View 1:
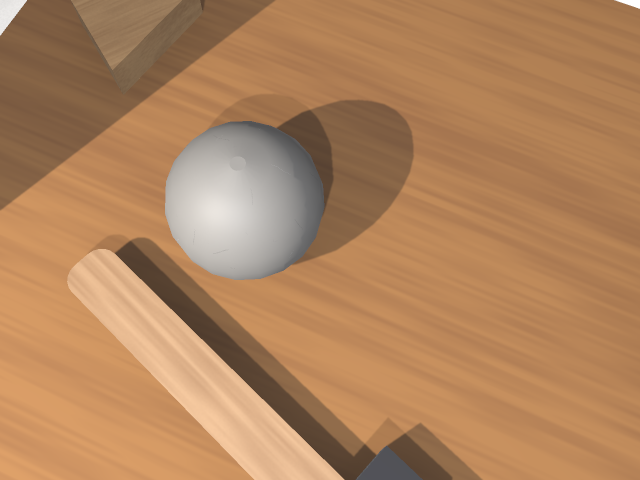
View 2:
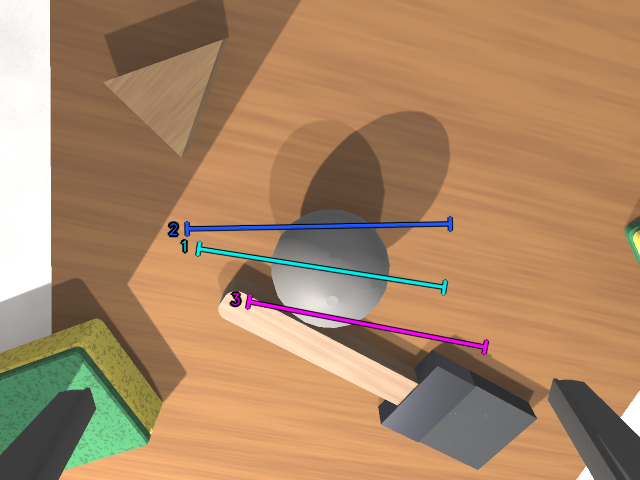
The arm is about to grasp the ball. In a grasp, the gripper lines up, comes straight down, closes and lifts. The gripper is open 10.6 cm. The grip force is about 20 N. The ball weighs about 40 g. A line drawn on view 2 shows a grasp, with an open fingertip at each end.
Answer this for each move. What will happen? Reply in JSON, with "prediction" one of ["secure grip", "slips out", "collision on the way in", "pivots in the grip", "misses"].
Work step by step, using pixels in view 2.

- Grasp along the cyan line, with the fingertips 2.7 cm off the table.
Open fingertips: (198, 248) and (444, 287)
Way in: clear.
The fingers overlap it by 2.3 cm from their tips.
Width at the pads: 4.9 cm
Once gripped, the pads press on it about 10° from head-on.
Weight: about 40 g
Center of mass: (330, 267), 0.1 cm horizontally from the middle of where it's gripped
The pads can hold that.
Answer: {"prediction": "secure grip"}
